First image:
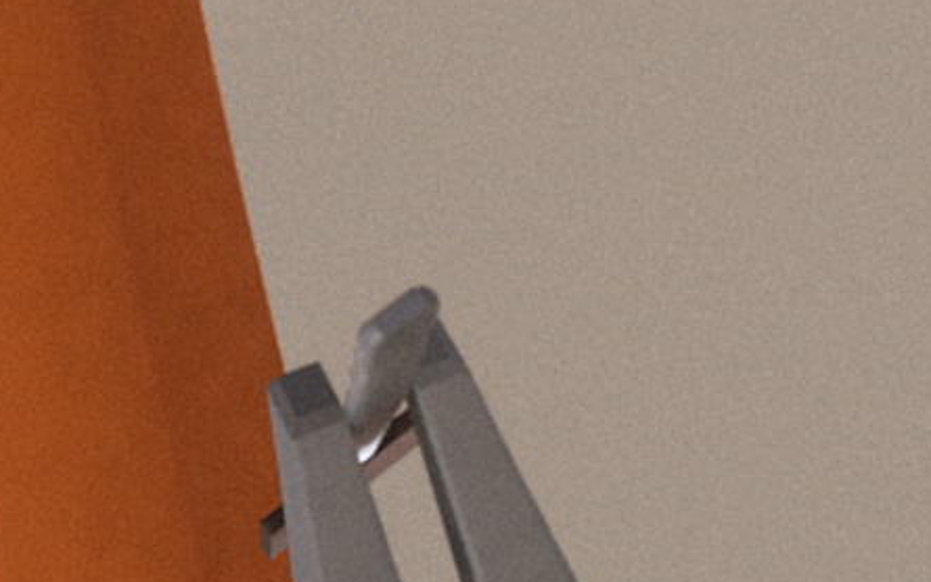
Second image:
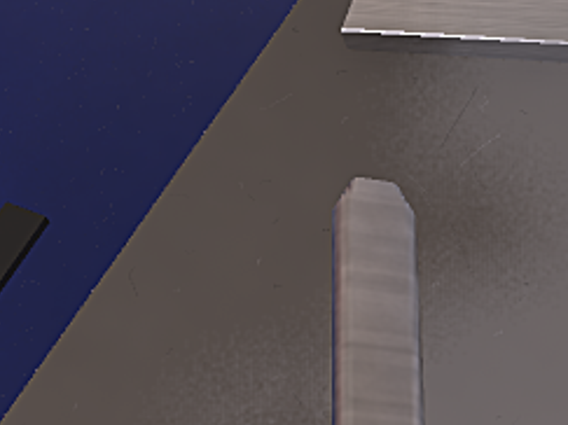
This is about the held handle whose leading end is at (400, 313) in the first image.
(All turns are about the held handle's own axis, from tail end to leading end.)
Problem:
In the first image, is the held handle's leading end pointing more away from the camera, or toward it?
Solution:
Toward
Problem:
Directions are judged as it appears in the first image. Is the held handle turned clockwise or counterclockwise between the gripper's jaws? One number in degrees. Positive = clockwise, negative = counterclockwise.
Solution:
-16
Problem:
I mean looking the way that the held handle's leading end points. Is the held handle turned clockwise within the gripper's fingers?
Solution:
Yes
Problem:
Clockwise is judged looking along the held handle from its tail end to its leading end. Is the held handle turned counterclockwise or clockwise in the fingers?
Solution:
Clockwise
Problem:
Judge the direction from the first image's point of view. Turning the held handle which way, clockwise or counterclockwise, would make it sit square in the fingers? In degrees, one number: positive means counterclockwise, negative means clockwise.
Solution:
-16
